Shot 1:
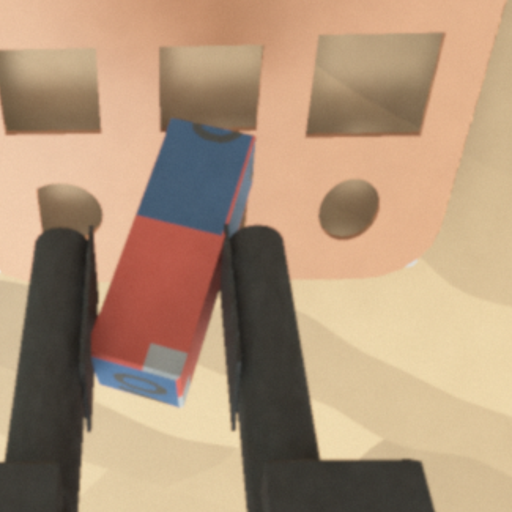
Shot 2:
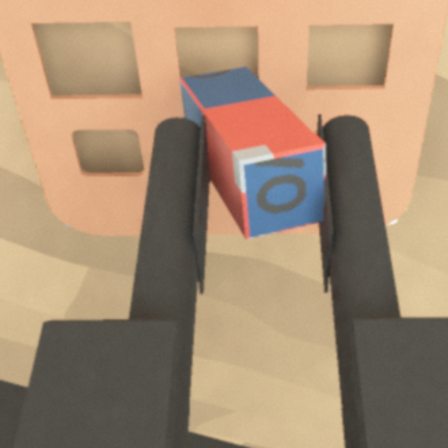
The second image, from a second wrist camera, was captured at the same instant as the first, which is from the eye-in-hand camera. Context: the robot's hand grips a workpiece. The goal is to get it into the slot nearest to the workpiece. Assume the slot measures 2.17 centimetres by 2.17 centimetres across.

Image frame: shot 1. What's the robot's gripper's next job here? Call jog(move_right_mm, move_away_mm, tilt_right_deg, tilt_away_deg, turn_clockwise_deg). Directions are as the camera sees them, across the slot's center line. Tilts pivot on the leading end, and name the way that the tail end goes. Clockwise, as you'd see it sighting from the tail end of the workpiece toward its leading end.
jog(0.2, -1.3, 20, -18, 0)

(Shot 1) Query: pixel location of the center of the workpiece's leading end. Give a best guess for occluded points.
x=214, y=149

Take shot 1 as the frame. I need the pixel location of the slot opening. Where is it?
x=209, y=90

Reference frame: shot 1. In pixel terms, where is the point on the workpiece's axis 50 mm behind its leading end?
x=137, y=378

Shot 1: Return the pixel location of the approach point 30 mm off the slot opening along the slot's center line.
x=217, y=177

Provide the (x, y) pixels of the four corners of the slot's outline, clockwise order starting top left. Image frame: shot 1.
x=158, y=46, x=263, y=44, x=256, y=131, x=159, y=132

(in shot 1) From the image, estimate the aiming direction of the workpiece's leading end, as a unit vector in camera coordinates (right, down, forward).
[0.31, -0.86, 0.41]

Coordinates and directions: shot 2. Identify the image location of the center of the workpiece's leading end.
x=215, y=103

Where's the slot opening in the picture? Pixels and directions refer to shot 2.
x=218, y=60

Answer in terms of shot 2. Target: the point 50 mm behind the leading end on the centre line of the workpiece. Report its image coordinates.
x=284, y=191

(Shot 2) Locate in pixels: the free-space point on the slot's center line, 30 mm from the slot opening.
x=214, y=137

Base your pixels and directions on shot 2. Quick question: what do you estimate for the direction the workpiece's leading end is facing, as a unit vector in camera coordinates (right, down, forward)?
[-0.29, -0.37, 0.88]

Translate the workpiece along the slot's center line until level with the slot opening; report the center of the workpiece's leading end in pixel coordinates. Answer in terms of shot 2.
x=218, y=56

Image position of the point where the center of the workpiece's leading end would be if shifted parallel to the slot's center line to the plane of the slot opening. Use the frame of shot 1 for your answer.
x=209, y=95
